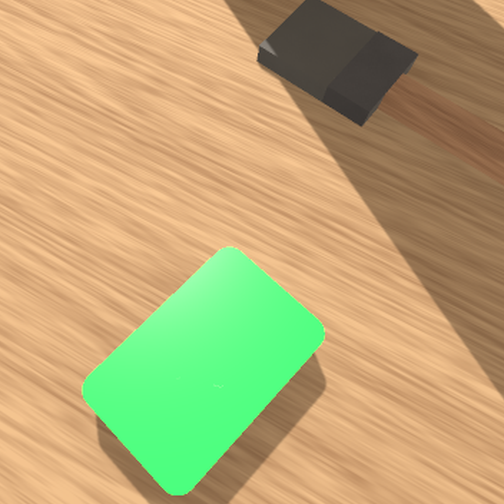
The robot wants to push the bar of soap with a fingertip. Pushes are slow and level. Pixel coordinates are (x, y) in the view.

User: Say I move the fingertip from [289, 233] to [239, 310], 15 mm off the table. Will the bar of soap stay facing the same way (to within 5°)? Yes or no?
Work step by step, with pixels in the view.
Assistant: In the view, it goes mostly down.
The center of mass is at [204, 365].
The push's line passes through the center of mass.
Pushing down, through the center of mass, slides it with almost no turn.
Answer: Yes
